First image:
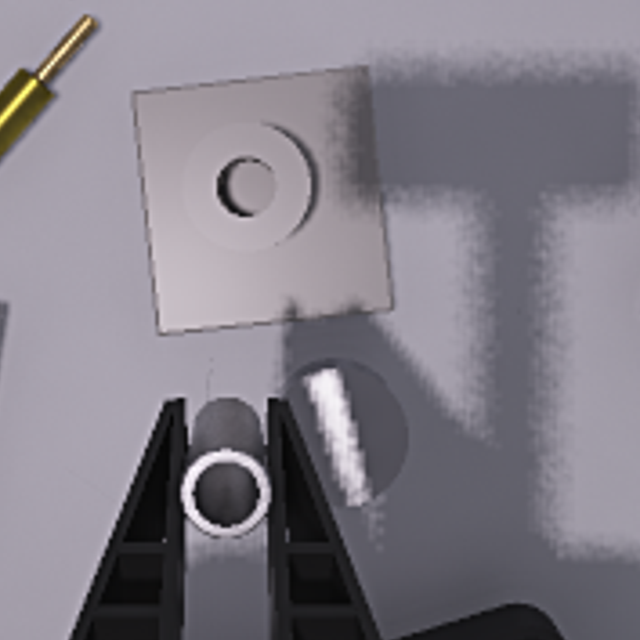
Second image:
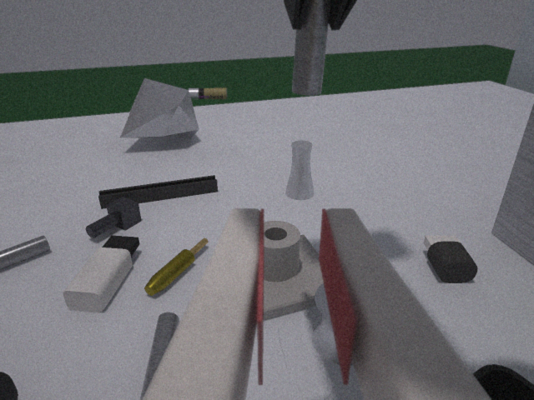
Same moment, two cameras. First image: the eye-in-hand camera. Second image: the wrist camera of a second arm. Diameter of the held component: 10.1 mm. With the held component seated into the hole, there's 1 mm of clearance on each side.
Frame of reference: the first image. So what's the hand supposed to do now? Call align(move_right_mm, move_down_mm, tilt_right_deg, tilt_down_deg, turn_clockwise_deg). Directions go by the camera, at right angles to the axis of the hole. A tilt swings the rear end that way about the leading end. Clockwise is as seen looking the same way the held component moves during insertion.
align(-0.1, -37.8, -3, 0, 0)
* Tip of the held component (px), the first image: [227, 431]
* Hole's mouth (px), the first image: [246, 186]
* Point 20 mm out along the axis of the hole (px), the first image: [242, 183]
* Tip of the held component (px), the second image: [306, 91]
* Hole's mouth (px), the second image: [275, 233]
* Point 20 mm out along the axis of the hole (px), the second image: [276, 200]
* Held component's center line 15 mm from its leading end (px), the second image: [310, 45]
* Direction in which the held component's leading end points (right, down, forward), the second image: [-0.04, 0.87, 0.48]
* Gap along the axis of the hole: 84.0 mm
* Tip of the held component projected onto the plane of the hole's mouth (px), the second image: [297, 280]
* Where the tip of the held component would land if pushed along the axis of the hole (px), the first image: [246, 375]
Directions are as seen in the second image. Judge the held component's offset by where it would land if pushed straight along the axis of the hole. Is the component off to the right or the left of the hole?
It's off to the right.
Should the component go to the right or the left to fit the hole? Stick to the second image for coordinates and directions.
It should go to the left.
